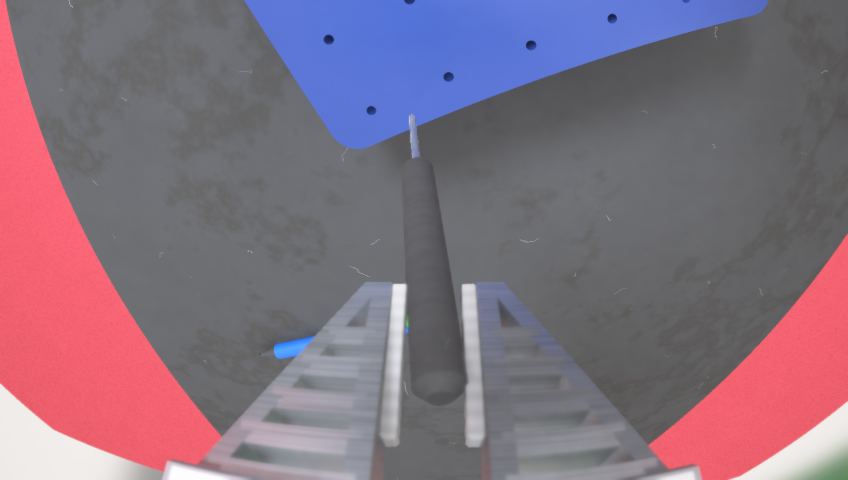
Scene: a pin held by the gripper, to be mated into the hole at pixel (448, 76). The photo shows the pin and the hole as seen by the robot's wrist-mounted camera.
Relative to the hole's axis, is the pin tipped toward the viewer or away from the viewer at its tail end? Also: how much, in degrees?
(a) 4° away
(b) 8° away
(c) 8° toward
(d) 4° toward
d
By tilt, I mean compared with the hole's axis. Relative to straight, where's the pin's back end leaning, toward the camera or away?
It's leaning toward the camera.
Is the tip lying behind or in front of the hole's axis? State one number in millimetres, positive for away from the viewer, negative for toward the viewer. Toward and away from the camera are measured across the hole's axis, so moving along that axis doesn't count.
10.4
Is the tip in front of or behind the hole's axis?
Behind
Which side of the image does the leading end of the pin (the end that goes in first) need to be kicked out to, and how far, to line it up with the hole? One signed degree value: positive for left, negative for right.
-5°
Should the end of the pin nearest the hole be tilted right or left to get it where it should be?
right
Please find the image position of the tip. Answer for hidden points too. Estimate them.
(411, 114)
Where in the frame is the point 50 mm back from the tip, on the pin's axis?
(420, 200)
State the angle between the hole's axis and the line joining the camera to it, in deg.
20°
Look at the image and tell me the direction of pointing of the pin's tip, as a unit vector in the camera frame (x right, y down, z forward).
[-0.07, -0.61, 0.79]
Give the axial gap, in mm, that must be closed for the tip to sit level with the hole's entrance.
6.9 mm
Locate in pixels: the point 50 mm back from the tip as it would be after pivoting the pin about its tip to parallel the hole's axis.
(399, 213)
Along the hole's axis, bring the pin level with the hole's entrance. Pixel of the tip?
(412, 105)
